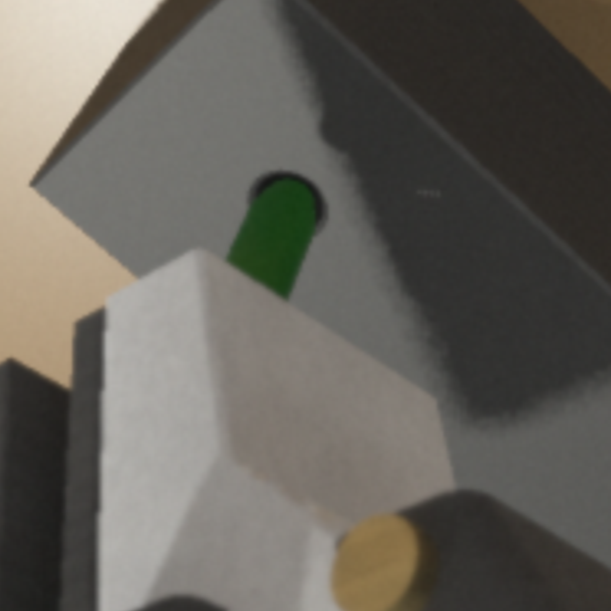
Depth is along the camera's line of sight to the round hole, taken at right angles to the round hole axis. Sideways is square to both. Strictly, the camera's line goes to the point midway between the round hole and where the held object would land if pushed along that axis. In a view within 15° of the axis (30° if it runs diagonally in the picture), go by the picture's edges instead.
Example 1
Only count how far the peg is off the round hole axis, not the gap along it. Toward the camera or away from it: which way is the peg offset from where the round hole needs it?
Toward
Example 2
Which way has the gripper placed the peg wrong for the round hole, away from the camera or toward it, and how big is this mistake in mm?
Toward the camera, 4.6 mm.
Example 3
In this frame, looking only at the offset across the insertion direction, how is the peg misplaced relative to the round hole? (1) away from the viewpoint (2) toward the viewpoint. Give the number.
2
